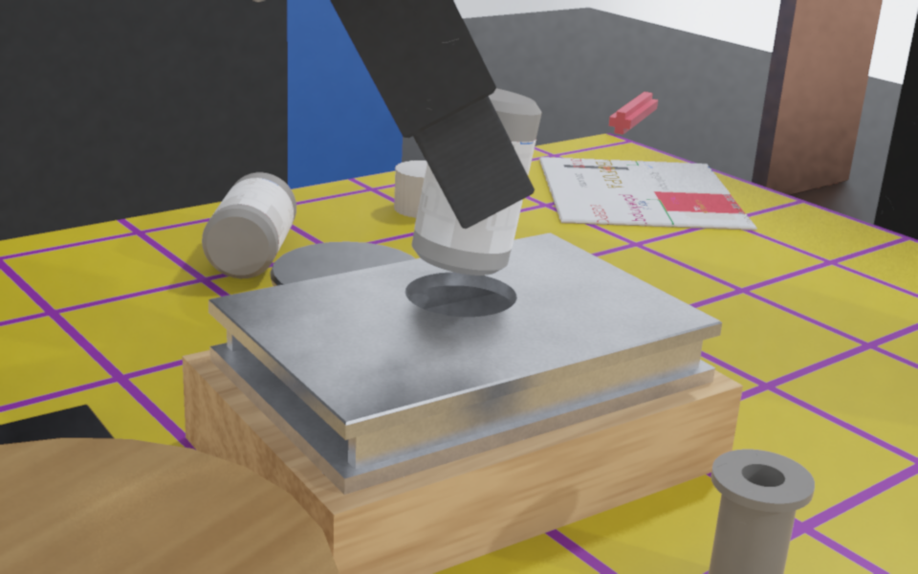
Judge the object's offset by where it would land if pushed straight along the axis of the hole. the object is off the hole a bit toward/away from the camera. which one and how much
away, 6.8 mm
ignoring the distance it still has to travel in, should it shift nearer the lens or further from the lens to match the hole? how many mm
nearer the lens, 6.8 mm
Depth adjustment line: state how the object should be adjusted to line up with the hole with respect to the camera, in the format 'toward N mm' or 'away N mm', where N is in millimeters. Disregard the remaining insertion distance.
toward 6.8 mm
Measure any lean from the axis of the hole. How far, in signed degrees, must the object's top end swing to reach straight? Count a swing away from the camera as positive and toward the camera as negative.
-5.6°
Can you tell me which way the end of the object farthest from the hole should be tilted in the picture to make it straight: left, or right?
Left
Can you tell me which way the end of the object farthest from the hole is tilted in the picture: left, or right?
Right
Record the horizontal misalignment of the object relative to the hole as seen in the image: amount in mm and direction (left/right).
1.2 mm left
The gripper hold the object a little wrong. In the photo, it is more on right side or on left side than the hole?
Left side
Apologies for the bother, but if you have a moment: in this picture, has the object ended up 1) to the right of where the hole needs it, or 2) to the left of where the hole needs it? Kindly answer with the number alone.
2
